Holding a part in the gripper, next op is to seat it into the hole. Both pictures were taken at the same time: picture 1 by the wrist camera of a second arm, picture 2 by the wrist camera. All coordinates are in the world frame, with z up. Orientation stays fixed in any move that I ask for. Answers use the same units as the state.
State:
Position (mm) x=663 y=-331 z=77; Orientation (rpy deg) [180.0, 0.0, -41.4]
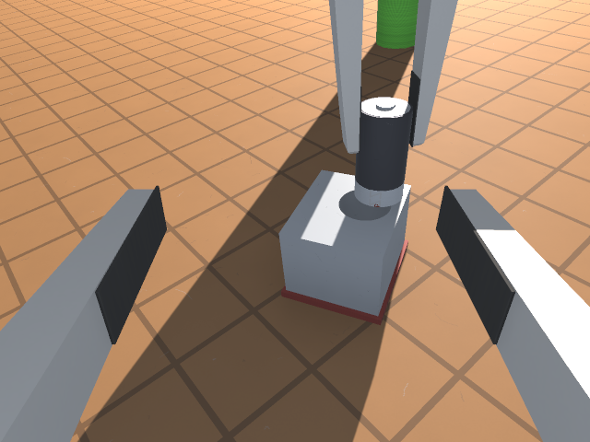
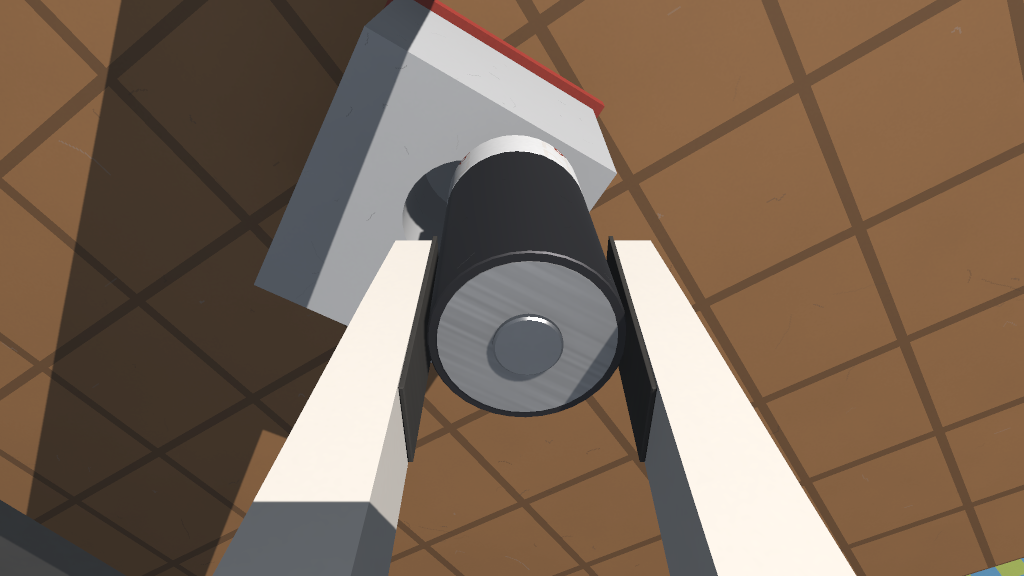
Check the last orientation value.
[180.0, 0.0, -41.4]
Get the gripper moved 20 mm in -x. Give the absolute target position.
x=643 y=-331 z=77
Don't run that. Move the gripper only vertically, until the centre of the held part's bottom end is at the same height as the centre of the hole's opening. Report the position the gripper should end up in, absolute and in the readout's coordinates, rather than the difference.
x=663 y=-331 z=76
